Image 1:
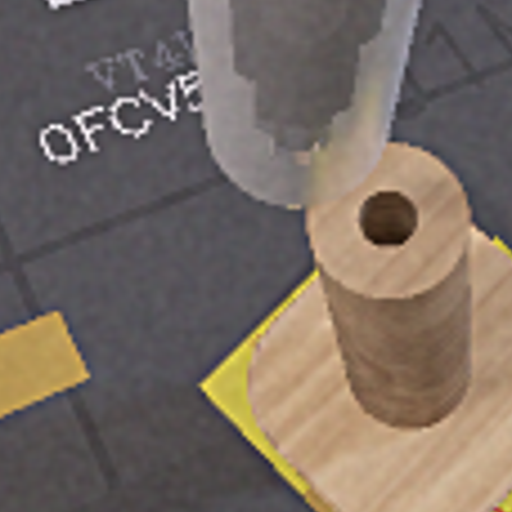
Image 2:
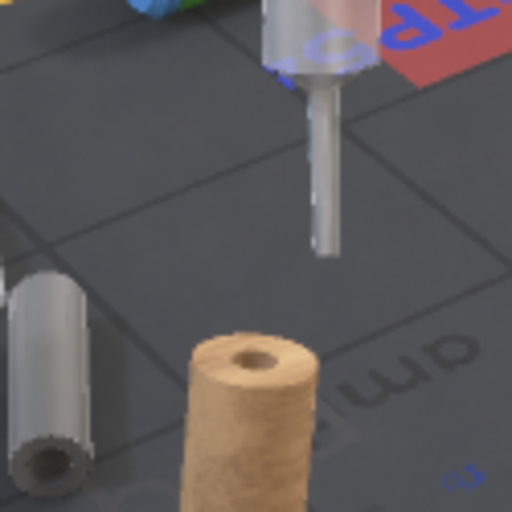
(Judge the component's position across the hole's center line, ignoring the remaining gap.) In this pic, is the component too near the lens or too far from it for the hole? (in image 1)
Too near
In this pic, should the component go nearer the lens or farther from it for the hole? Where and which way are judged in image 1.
Farther
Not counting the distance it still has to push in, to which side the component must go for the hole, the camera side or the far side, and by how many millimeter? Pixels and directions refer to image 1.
To the far side, 0.7 mm.
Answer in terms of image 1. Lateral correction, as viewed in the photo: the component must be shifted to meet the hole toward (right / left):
Right
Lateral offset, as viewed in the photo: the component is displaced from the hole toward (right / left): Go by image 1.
Left
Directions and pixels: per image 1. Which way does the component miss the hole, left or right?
left
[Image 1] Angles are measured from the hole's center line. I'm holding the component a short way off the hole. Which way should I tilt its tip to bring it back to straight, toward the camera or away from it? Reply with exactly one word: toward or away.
toward
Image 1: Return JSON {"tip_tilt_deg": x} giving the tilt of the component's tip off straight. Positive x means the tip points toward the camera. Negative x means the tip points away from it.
{"tip_tilt_deg": -8}
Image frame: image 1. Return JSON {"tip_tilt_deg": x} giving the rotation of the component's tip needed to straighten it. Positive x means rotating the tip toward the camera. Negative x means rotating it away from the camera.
{"tip_tilt_deg": 8}
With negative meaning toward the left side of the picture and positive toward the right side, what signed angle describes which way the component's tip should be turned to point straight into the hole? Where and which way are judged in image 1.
+5°
